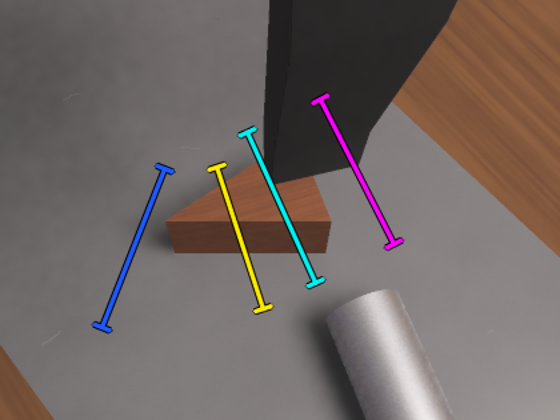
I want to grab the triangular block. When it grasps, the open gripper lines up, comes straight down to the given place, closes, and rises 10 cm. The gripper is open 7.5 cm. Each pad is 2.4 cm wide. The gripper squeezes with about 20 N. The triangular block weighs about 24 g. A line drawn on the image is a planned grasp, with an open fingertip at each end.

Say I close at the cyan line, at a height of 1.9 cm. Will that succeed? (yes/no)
yes
